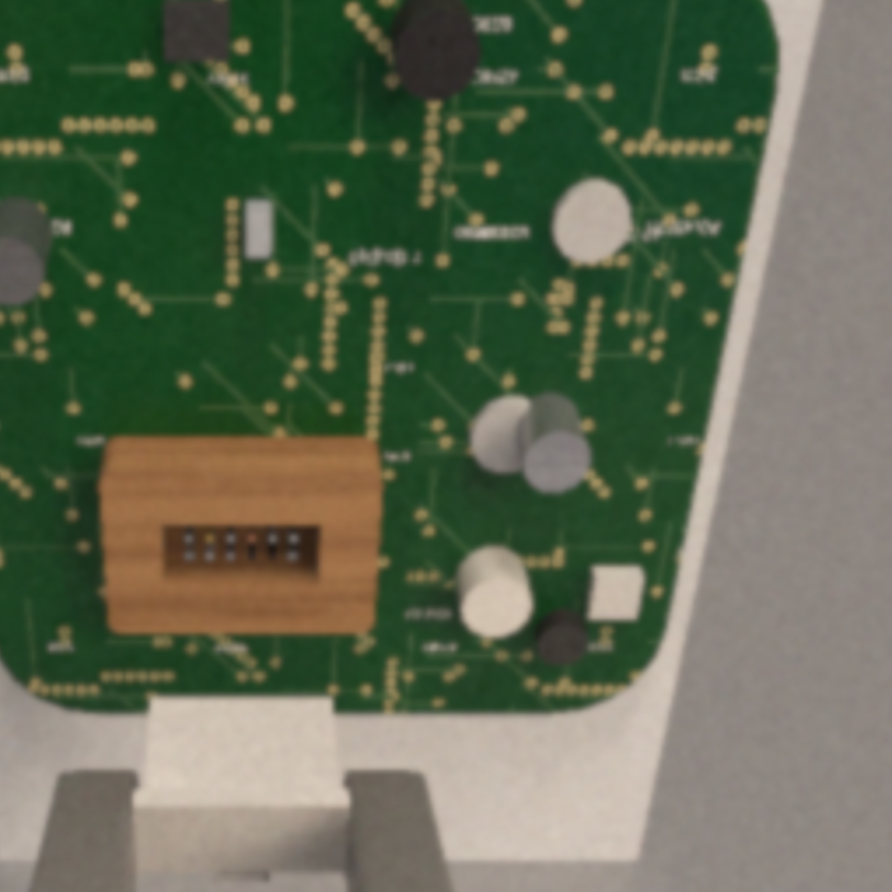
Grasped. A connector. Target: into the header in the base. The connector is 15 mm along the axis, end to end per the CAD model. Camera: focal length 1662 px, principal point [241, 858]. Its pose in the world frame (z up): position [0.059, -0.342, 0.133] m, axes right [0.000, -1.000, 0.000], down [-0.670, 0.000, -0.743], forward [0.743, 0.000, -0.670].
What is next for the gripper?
It's lined up and straight, so guide it straight in.
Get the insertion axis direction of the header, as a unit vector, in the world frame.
[1.00, 0.00, 0.00]
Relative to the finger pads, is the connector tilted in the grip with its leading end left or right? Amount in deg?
0°
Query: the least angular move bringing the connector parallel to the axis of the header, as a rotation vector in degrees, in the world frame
[0, 0, 0]
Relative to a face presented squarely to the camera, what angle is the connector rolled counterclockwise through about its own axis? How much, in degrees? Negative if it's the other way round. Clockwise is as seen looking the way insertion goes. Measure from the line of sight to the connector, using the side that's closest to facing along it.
0
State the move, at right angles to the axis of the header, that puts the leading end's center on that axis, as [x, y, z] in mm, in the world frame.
[0.0, 0.0, 0.0]
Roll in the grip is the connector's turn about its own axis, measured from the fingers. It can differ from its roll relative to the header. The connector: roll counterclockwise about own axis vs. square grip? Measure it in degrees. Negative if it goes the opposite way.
0
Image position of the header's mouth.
[241, 555]
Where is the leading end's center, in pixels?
[241, 726]
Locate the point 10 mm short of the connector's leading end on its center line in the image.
[241, 802]
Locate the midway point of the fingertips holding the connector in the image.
[241, 790]
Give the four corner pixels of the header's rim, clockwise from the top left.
[160, 525], [321, 525], [319, 585], [163, 585]
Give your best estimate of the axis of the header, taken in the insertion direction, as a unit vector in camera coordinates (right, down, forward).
[0.00, -0.67, 0.74]
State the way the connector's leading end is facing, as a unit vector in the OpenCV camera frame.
[0.00, -0.67, 0.74]
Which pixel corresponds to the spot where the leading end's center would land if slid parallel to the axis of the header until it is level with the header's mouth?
[241, 555]
